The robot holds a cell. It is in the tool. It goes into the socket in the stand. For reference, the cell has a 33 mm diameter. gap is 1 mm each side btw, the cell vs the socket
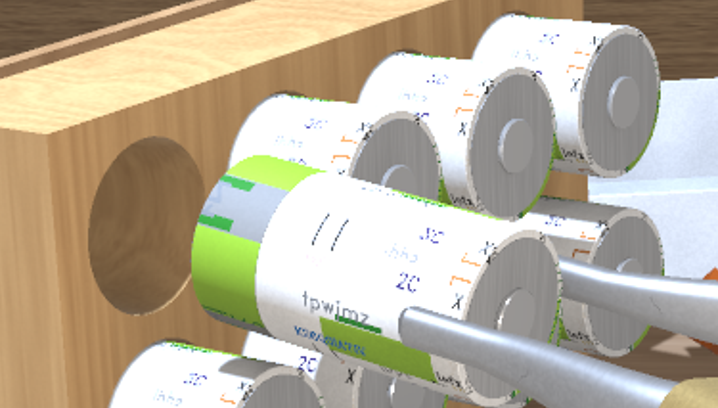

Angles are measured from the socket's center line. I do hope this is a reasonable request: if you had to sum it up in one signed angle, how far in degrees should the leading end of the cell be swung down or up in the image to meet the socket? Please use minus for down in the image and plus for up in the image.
-6°
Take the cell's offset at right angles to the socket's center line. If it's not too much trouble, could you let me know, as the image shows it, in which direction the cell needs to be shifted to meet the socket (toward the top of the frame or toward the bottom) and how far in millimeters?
Toward the bottom of the frame, 0.8 mm
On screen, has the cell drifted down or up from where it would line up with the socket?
Up
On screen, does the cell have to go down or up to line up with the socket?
Down
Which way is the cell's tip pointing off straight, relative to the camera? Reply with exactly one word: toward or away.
toward
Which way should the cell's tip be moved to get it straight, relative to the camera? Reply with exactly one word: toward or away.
away
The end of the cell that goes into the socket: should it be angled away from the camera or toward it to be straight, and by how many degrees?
Away from the camera, 3°
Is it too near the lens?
No
